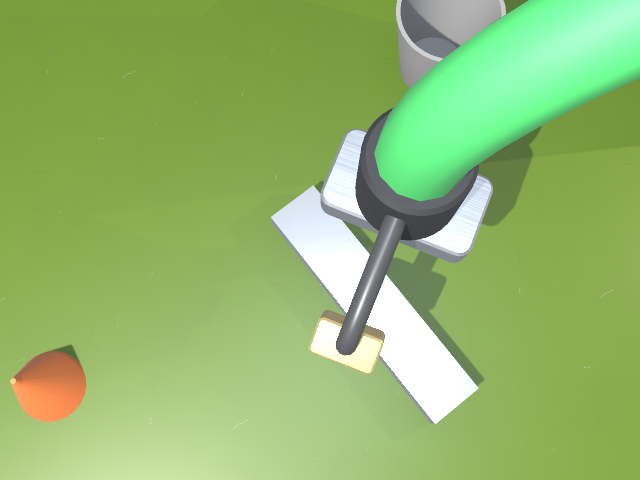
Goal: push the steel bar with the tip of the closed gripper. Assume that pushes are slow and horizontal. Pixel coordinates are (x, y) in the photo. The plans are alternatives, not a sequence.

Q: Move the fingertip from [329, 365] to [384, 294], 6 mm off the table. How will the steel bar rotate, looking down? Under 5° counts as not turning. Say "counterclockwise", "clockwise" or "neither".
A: counterclockwise

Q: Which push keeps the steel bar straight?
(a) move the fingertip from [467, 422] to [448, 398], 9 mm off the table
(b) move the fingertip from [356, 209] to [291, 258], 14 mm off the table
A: (a)

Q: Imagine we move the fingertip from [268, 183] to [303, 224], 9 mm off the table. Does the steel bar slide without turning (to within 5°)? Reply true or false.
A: true

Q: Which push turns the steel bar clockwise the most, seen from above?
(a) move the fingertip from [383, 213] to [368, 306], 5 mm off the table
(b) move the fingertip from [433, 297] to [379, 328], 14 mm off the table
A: (b)

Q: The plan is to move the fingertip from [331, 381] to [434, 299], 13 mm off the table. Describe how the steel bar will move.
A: It slides, and turns counterclockwise by about 35° (seen from above).

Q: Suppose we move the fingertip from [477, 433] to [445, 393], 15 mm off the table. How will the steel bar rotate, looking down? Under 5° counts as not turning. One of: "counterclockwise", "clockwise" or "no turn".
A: no turn

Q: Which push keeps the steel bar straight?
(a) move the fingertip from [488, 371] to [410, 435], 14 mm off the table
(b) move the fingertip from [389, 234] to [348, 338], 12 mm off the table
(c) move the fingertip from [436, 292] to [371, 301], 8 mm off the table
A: (c)

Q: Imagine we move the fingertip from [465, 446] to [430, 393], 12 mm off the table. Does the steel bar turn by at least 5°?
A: No.
